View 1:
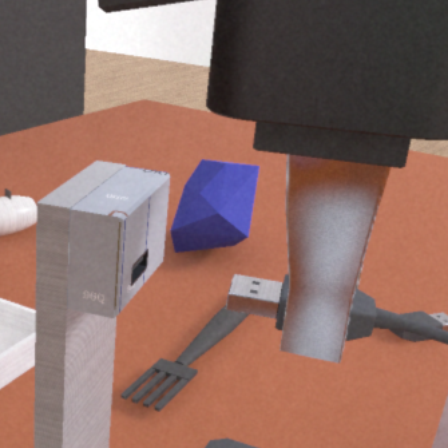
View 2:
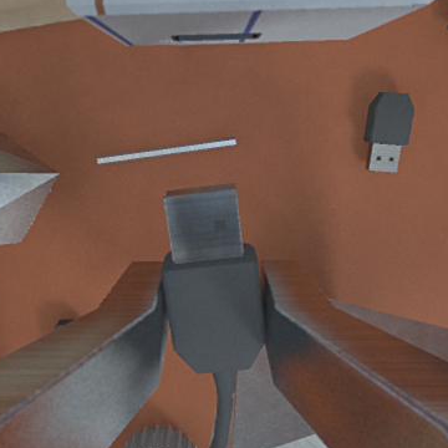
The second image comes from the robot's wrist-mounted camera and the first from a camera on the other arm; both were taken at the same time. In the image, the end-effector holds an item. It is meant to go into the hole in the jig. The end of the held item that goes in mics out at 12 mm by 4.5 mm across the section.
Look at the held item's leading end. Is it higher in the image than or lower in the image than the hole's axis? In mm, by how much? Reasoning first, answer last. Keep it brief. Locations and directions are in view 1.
Tip at [229, 291], hole at [139, 267]
Gap along the axis ≈ 24.1 mm
Pushed straight in, it lands at [135, 273]
Its miss has a component of 6.9 px toward the bottom of the picture
Scale that way ≈ 3.91 px/mm
Offset = 6.9 / 3.91 = 1.8 mm
=> 1.8 mm lower
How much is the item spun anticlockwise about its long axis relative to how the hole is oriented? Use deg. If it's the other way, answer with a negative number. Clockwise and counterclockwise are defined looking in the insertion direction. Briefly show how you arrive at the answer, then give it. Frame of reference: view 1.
Across its tip, its midline runs from [228, 299] to [231, 283]
Matched to the hole, that would run from [228, 299] to [231, 283]
So it's rolled about 0°
=> 0
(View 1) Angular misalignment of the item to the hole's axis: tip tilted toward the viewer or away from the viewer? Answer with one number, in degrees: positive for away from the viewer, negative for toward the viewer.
-6
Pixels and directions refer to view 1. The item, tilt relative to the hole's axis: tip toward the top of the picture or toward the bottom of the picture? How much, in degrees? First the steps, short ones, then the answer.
Tip at [229, 291]
30 mm back along its center line: [358, 314]
If it were straight, that would be at [359, 316]
The difference has a component of 1.1 px toward the top of the picture
At about 4.31 px/mm, that's 1.1 / 4.31 = 0.3 mm
Its tail end leans asin(0.3 / 30) = 1° that way, so its tip points toward the bottom of the picture
=> 1° down
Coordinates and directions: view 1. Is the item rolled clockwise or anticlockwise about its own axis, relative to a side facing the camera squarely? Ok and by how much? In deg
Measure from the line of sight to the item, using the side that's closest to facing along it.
25° anticlockwise
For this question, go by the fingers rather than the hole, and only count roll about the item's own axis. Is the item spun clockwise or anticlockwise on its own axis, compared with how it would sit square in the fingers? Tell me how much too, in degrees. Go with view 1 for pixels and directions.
0°
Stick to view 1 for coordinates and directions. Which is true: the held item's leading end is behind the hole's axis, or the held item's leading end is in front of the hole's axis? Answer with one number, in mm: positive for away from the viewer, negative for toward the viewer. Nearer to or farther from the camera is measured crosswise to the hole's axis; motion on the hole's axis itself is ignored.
-2.5
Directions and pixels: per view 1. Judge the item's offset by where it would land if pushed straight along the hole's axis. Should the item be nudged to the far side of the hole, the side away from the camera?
Yes
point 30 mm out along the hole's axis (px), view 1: [256, 289]
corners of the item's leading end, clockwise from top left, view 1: [234, 273], [231, 289], [225, 309], [228, 293]
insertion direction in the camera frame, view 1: [-0.91, -0.19, 0.37]
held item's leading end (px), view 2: [199, 189]
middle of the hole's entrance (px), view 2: [215, 37]
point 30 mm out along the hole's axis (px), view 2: [218, 224]
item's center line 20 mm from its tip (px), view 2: [214, 297]
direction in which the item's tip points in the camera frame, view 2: [-0.13, -0.97, -0.22]
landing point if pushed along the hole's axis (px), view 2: [196, 38]
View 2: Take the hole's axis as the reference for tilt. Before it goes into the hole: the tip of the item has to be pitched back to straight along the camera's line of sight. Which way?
Away from the lens
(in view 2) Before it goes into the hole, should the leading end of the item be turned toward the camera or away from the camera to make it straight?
away
